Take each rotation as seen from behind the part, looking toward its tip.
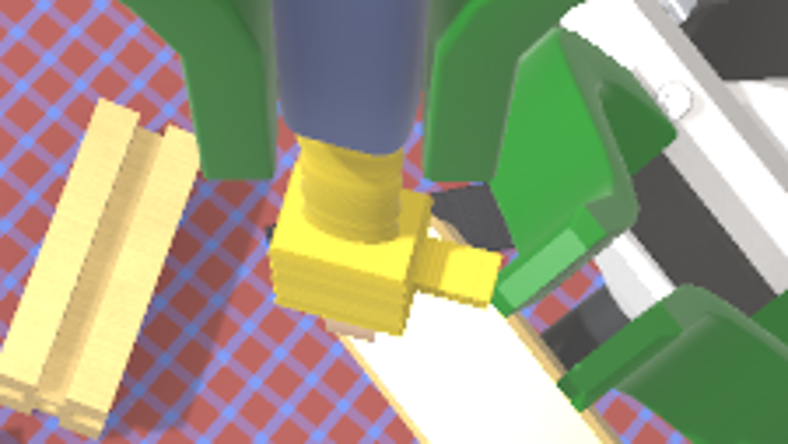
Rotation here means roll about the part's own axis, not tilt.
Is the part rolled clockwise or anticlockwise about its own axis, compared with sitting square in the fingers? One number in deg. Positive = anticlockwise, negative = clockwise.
-15
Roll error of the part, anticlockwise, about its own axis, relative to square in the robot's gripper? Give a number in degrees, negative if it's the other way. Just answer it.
-15
